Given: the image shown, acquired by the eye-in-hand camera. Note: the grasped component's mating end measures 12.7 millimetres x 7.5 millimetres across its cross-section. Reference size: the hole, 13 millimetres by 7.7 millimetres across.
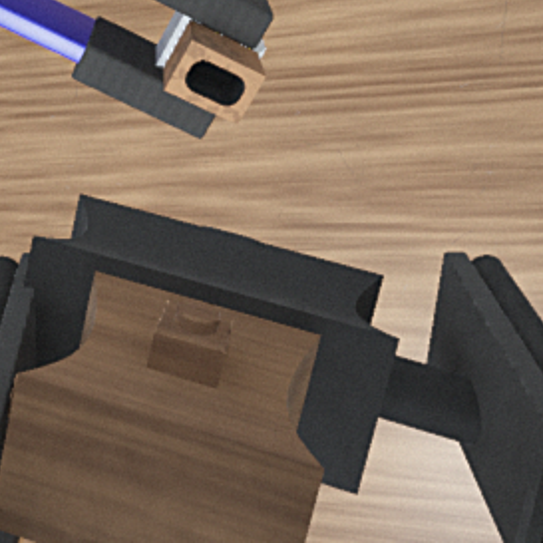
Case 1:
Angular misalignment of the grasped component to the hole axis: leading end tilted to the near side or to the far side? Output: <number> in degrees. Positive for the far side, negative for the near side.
16
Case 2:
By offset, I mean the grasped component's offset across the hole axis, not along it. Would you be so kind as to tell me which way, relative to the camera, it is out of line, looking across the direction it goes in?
Toward the camera
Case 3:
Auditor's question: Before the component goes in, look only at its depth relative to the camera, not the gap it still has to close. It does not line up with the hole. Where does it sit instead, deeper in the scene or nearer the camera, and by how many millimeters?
Nearer the camera, 4 mm
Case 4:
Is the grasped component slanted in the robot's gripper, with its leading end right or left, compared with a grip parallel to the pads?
Right
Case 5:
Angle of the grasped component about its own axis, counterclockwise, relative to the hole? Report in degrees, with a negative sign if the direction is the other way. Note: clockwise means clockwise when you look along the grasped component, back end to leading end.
17
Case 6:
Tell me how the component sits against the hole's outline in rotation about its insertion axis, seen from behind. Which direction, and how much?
Counterclockwise, 17 degrees
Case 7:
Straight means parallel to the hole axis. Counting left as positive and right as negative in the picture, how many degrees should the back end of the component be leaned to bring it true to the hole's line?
-9°
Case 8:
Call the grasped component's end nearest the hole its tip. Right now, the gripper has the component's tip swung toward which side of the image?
Right
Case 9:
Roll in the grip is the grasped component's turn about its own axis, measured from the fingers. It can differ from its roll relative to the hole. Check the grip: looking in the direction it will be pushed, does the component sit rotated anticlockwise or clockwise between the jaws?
It sits rotated clockwise between the jaws.
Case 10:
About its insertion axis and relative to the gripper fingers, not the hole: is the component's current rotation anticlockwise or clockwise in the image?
clockwise
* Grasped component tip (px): [226, 253]
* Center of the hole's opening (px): [215, 83]
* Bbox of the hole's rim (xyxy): [185, 60, 245, 106]
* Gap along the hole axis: 65 mm
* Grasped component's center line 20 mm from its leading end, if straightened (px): [240, 368]
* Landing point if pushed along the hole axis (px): [202, 69]
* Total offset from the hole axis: 4 mm
